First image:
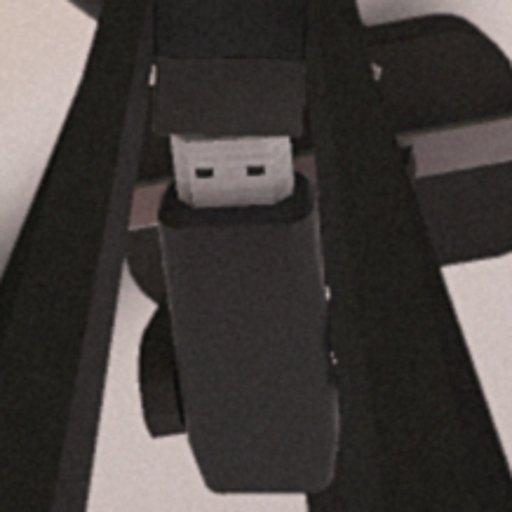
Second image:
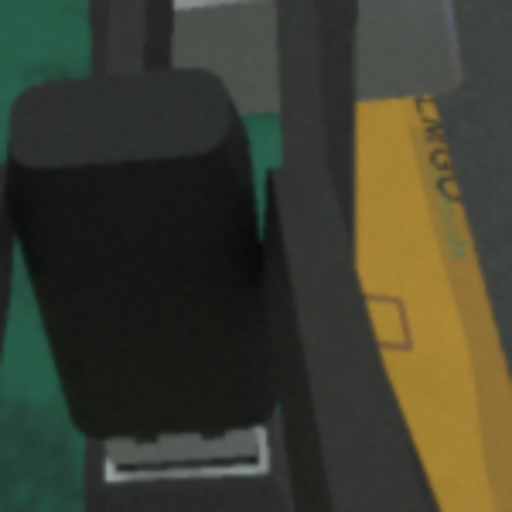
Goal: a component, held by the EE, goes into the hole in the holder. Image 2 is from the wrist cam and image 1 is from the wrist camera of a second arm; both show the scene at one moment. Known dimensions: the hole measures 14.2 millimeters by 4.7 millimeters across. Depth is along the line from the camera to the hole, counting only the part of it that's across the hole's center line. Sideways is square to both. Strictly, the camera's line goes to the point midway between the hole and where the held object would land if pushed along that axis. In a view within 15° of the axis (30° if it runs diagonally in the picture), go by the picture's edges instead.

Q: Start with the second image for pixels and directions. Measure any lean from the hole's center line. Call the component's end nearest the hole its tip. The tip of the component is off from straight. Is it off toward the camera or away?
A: away
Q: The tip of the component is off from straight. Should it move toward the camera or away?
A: toward
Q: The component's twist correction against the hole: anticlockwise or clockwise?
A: The twist correction is clockwise.
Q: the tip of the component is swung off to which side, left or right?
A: left
